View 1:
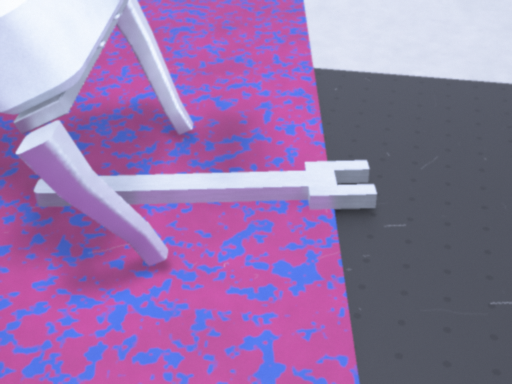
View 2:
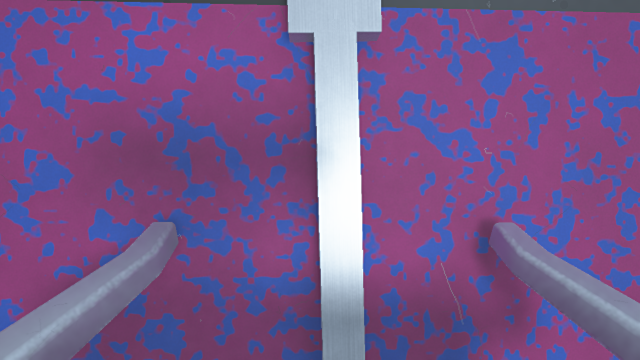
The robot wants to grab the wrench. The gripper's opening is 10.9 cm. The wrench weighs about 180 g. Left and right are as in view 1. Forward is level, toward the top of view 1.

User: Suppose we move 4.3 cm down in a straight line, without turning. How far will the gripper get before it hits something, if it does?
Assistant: About 0.4 cm
